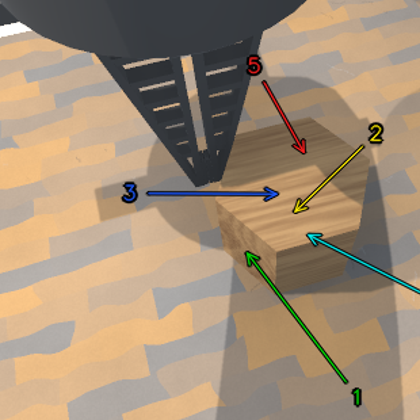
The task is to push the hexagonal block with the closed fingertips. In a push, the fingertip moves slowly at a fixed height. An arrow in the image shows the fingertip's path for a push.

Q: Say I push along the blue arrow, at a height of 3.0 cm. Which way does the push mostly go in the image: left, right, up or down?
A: right

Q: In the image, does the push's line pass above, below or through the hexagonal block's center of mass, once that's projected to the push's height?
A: Through it

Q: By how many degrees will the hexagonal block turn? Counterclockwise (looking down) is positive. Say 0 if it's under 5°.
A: 0
